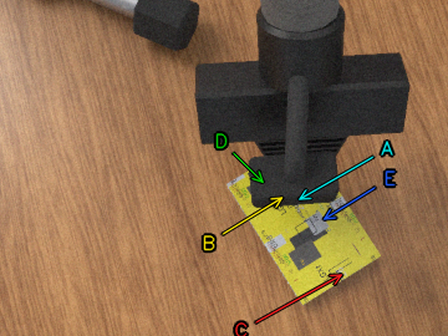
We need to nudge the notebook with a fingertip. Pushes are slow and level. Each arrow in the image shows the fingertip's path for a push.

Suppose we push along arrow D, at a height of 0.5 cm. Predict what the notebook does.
It slides along with almost no turn.
